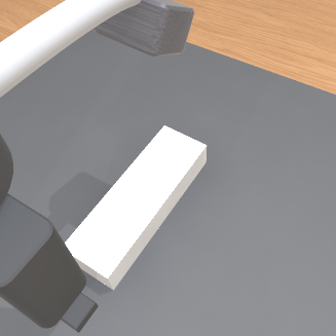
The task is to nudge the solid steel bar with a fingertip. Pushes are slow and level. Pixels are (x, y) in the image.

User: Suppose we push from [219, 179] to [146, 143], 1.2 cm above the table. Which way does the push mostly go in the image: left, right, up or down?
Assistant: left

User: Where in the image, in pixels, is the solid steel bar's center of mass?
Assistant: [141, 200]

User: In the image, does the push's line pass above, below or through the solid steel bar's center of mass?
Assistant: Above it

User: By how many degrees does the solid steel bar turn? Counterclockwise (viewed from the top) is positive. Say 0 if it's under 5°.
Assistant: 38
